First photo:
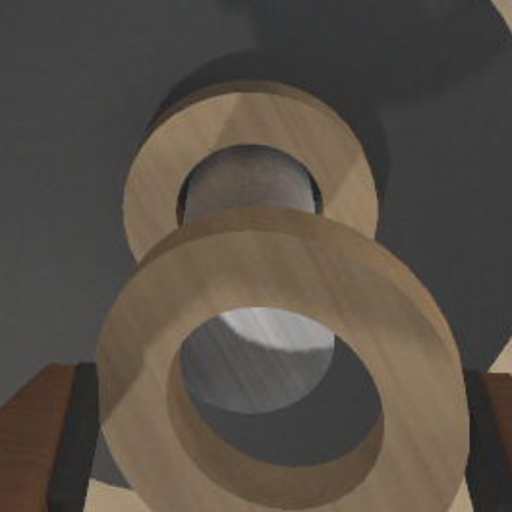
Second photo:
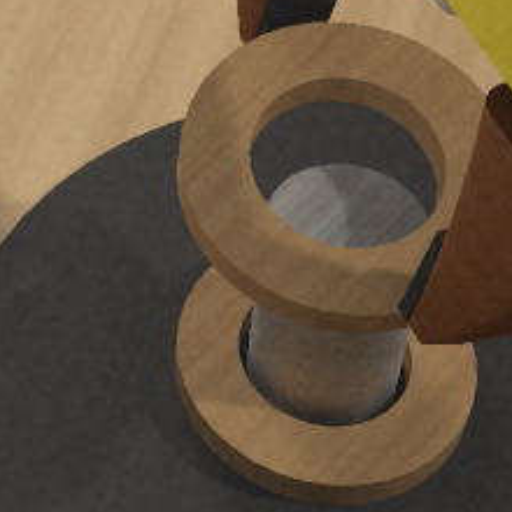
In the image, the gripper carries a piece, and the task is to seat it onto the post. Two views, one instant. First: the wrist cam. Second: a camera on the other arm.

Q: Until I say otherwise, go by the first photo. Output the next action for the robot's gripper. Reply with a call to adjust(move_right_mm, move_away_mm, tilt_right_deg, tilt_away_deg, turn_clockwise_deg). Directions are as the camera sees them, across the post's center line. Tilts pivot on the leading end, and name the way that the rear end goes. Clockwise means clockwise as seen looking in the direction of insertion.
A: adjust(-3.9, -0.1, 10, 3, 0)
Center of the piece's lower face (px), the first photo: x=279, y=373
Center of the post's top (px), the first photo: x=249, y=339
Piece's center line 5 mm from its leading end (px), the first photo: x=273, y=401
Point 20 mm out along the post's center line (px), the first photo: x=249, y=465
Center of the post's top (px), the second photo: x=347, y=227
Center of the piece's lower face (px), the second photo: x=340, y=181
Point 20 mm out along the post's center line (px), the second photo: x=364, y=139
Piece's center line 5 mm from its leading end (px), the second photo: x=345, y=164
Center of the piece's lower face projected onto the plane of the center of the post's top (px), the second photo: x=335, y=207
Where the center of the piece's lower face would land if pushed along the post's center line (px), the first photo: x=277, y=339
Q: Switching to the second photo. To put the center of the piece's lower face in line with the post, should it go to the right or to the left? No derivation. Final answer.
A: Right
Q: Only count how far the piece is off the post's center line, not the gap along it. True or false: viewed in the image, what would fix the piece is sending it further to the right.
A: True
